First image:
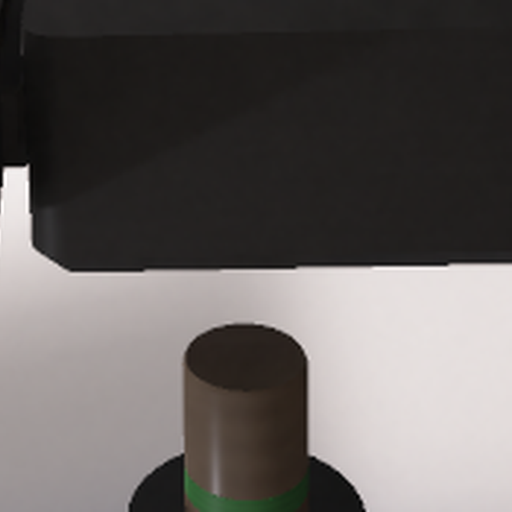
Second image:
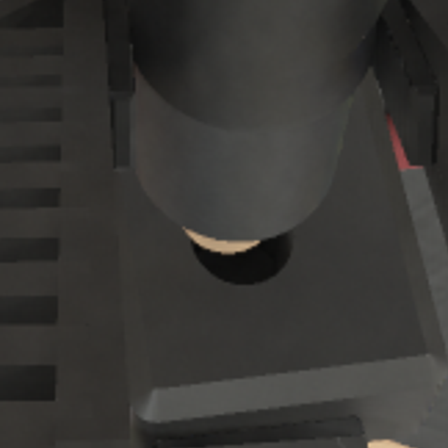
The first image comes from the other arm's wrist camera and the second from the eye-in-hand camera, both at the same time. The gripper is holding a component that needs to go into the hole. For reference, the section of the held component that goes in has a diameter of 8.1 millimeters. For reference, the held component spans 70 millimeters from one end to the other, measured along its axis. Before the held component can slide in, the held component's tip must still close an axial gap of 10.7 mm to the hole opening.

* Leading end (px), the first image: [245, 356]
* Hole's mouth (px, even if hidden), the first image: [268, 188]
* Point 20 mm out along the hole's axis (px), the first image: [270, 457]
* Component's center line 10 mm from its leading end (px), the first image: [246, 489]
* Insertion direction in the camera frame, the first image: [-0.03, -0.96, -0.28]
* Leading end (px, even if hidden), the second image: [225, 207]
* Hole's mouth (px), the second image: [241, 235]
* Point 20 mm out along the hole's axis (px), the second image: [257, 135]
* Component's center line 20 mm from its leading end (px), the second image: [239, 97]
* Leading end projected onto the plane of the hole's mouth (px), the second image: [218, 257]
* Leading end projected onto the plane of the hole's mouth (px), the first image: [243, 207]
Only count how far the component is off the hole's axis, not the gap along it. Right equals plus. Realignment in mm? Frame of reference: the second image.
1.7 mm
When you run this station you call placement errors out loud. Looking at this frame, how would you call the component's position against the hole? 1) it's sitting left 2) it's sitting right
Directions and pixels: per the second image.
1
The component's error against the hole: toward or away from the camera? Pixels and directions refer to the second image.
Toward
